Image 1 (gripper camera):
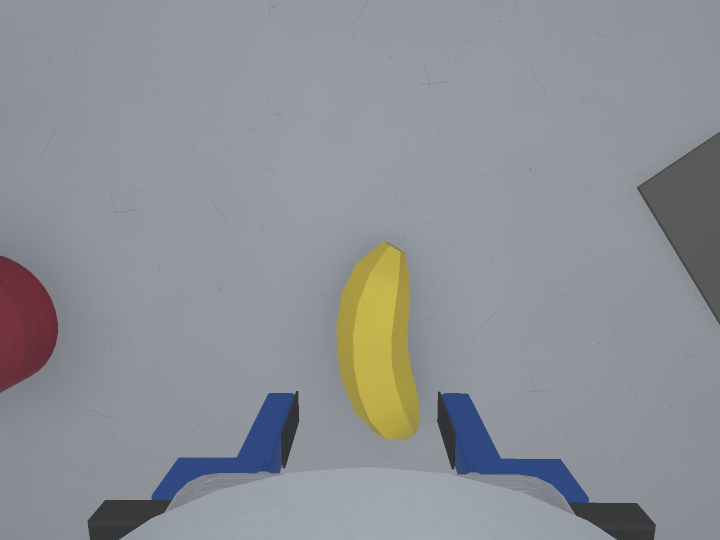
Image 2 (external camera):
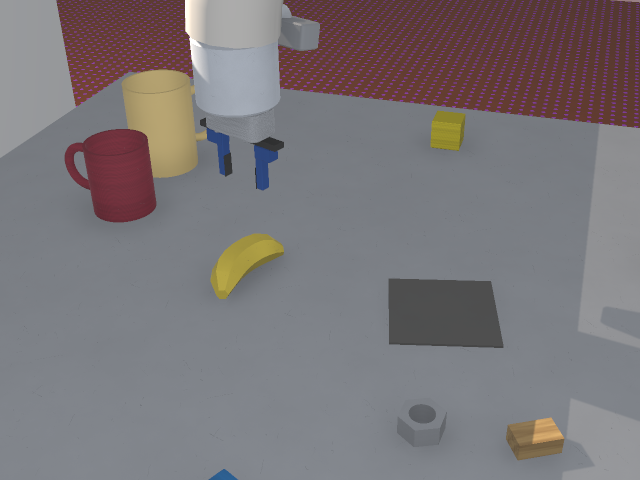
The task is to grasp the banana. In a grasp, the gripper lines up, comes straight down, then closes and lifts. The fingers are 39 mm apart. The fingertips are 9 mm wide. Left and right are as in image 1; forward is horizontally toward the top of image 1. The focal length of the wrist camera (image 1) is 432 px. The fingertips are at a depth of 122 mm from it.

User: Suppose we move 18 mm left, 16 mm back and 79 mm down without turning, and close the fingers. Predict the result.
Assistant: A finger hits the banana on the way in.
